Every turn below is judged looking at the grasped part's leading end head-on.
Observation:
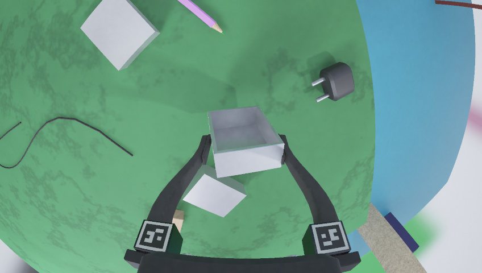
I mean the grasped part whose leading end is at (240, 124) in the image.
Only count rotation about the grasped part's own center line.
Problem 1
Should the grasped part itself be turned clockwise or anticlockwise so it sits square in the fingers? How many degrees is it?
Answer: clockwise, 13.4°
